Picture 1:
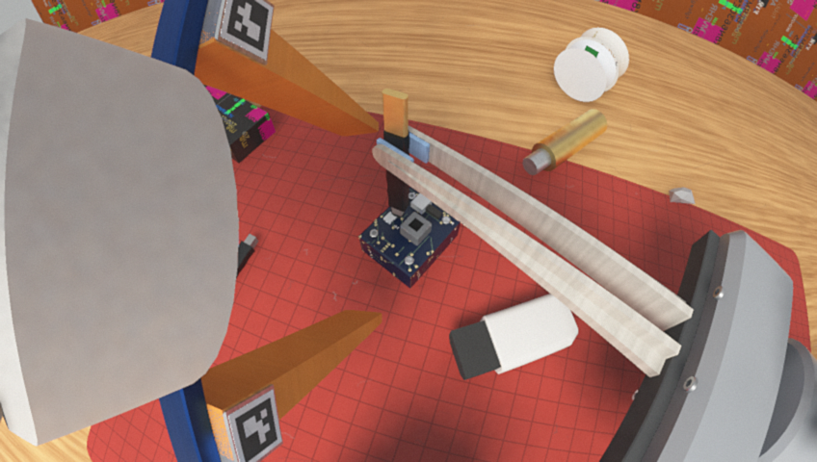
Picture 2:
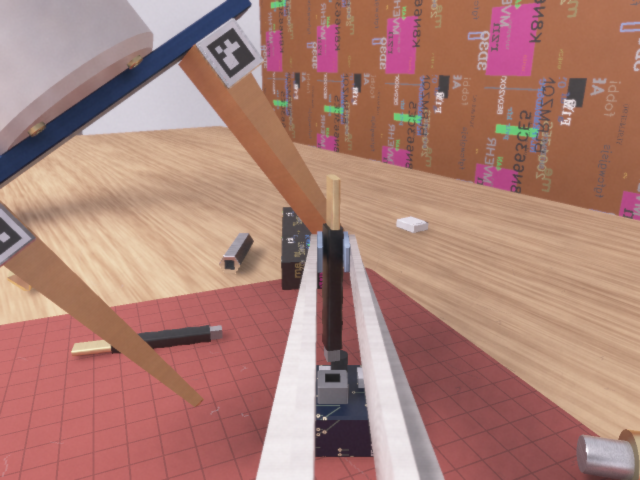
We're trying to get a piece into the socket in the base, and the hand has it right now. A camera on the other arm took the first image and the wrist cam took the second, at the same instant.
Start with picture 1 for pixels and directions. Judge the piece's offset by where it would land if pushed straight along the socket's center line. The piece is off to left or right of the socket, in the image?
Left
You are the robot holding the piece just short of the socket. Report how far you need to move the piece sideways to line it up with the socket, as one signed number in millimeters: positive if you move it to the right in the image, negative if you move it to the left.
+7.9 mm
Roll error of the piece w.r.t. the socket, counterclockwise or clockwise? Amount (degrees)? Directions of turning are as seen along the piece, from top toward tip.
14° counterclockwise
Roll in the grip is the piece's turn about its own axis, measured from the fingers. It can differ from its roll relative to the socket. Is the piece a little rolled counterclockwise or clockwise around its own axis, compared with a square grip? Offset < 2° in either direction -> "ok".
Counterclockwise
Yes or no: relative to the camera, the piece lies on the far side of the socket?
Yes
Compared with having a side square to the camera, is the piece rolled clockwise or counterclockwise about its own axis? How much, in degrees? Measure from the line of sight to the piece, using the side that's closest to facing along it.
29° clockwise
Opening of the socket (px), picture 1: (416, 224)
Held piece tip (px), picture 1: (399, 210)
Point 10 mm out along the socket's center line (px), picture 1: (416, 213)
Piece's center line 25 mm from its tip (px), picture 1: (397, 178)
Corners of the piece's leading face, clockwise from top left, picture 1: (396, 205), (405, 208), (401, 216), (392, 212)
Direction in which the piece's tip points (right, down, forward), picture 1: [0.00, 0.49, 0.87]
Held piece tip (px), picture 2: (331, 358)
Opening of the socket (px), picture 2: (332, 378)
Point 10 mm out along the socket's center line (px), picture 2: (332, 353)
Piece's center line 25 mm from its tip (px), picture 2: (332, 297)
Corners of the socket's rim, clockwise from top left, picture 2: (324, 373), (340, 373), (340, 382), (325, 382)
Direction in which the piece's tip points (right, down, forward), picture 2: [0.00, 0.94, 0.33]
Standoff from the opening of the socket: 1.8 mm
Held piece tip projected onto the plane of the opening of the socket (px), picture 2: (331, 362)
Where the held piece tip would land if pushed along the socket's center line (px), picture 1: (399, 212)
